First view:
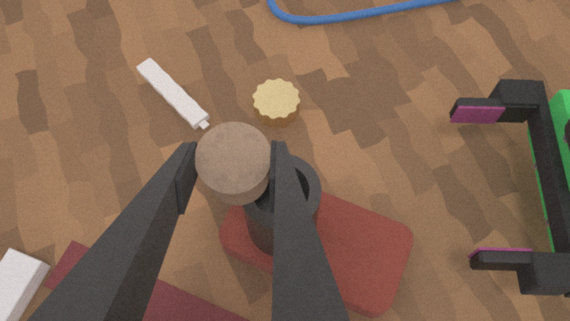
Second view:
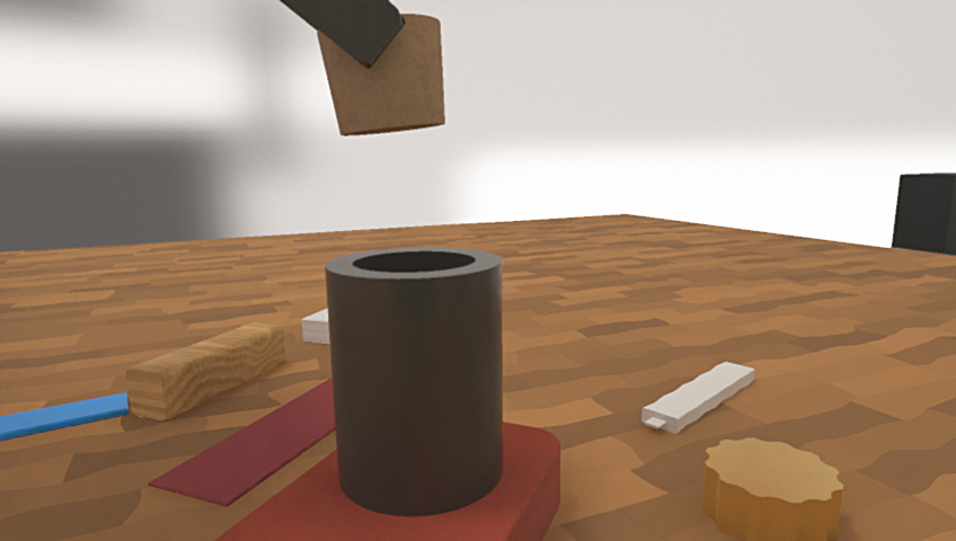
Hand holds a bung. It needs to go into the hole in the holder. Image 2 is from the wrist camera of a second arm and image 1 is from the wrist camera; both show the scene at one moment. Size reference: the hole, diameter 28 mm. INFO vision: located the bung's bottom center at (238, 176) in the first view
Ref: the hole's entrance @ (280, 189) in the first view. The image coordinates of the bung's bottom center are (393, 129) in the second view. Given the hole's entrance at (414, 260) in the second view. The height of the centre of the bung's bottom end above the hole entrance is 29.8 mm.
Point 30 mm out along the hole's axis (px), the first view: (279, 163)
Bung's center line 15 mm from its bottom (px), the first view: (235, 164)
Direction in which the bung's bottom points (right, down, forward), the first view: [0.00, 0.34, 0.94]
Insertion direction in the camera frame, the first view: [0.00, 0.43, 0.90]
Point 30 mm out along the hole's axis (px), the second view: (409, 125)
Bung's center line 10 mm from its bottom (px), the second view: (387, 88)
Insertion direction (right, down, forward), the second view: [0.01, 0.98, 0.19]
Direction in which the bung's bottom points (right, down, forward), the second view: [0.11, 0.97, 0.20]
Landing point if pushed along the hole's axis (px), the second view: (398, 249)
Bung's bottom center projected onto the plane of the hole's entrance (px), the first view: (244, 201)
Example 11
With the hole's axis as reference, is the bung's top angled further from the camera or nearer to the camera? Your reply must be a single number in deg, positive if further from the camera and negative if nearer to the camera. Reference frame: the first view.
-6
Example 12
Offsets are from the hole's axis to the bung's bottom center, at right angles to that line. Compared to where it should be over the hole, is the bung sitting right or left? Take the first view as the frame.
left
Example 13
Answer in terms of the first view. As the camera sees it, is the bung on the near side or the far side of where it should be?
the near side
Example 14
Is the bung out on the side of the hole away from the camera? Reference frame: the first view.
No
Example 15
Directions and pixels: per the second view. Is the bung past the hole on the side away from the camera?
Yes
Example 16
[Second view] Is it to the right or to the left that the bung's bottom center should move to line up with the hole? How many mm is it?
4 mm right
